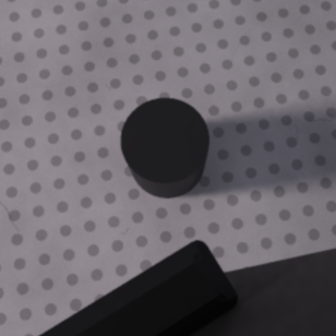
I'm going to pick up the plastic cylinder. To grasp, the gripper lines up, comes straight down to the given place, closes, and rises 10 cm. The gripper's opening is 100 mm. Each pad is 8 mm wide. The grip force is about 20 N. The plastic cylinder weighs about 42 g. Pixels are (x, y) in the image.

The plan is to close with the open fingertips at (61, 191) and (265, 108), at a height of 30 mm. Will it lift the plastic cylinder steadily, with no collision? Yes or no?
Yes
